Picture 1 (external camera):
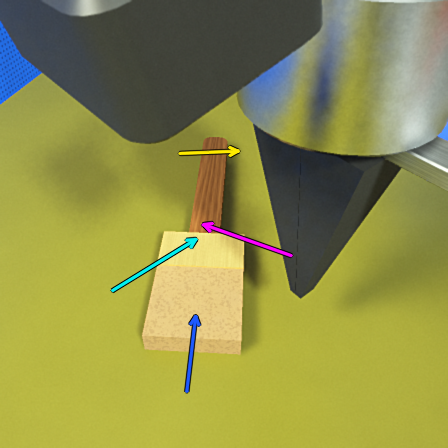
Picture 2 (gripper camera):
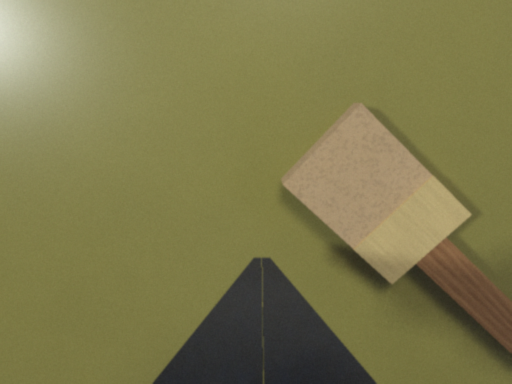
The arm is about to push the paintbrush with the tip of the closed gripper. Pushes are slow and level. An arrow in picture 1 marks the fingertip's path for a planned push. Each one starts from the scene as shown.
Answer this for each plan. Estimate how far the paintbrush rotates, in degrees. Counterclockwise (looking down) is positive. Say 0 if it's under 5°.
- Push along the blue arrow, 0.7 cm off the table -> 0
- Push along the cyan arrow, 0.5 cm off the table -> 0
